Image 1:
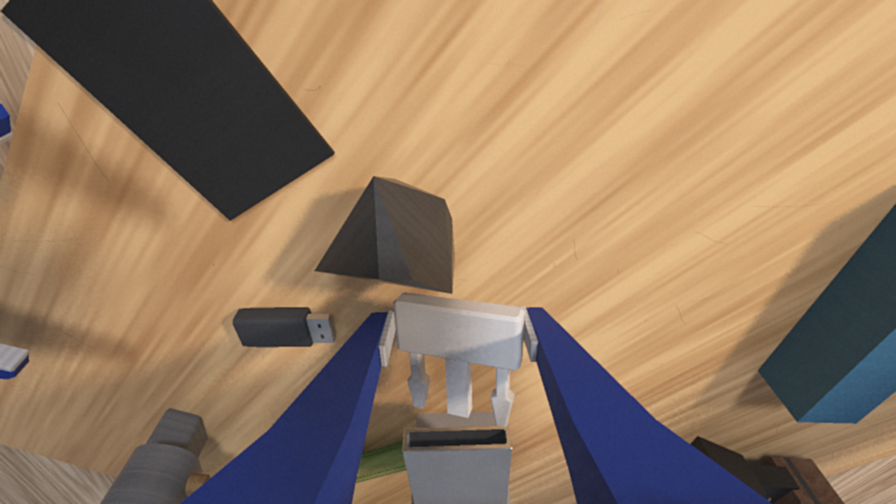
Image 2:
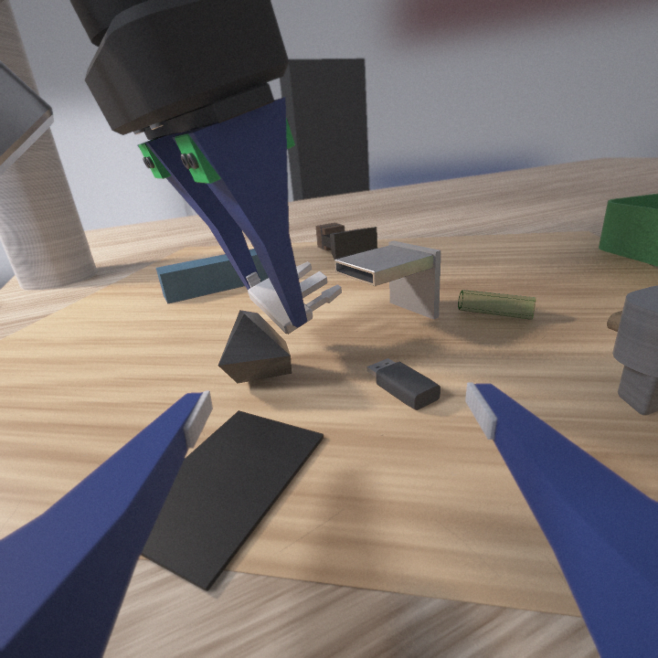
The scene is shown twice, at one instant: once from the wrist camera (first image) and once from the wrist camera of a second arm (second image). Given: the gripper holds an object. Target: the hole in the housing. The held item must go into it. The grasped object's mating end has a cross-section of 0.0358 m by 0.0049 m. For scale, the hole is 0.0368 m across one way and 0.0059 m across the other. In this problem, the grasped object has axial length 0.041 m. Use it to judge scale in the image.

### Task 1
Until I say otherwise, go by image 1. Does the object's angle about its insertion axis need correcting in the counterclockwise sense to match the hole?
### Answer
Yes.
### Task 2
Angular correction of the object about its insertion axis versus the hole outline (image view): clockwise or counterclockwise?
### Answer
counterclockwise
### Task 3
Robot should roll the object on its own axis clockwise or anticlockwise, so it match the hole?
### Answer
anticlockwise
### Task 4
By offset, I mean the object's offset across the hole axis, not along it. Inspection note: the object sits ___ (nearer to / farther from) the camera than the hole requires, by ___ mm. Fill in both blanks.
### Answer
Nearer to, 1.9 mm
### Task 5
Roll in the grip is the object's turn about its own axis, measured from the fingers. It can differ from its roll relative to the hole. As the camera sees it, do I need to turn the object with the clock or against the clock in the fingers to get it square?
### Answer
against
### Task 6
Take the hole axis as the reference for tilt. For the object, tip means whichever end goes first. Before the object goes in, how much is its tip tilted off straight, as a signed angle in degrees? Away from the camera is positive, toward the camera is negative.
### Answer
-15.0°
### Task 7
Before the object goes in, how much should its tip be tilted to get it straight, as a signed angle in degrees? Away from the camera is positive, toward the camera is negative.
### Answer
+15.0°
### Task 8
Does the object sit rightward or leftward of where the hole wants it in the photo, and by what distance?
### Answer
Rightward, 1.7 mm
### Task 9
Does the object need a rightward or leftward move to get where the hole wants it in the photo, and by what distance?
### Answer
Leftward, 1.7 mm
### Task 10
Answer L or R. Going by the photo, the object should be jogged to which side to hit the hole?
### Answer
L
